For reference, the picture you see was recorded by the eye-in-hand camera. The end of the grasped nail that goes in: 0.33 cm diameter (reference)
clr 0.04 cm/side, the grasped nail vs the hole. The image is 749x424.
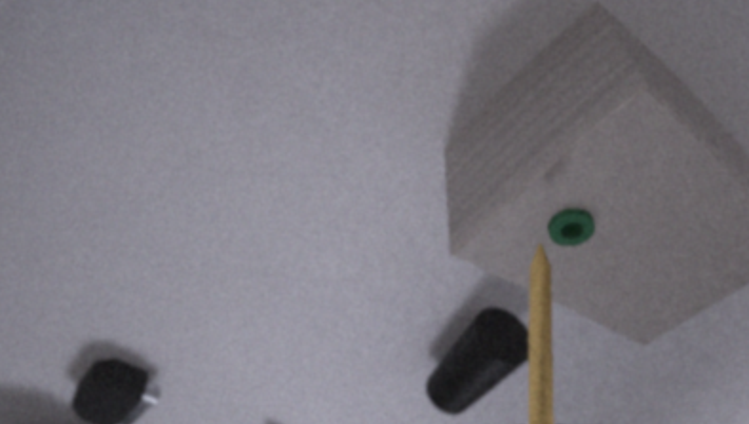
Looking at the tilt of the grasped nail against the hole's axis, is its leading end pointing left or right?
Right
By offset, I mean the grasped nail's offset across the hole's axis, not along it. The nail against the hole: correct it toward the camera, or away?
away
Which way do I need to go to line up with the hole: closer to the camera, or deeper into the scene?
Deeper into the scene.
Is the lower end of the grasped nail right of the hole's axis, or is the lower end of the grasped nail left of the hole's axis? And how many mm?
6 mm left
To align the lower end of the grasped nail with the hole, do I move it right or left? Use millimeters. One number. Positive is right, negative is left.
6
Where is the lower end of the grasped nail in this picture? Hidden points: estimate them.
(540, 244)
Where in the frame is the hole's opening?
(572, 230)
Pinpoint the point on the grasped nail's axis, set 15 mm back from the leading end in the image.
(540, 320)
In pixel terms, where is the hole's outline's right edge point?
(584, 228)
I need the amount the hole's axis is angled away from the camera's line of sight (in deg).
47
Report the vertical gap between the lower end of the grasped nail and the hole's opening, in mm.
6
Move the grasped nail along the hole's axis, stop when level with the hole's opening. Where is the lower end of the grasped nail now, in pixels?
(535, 220)
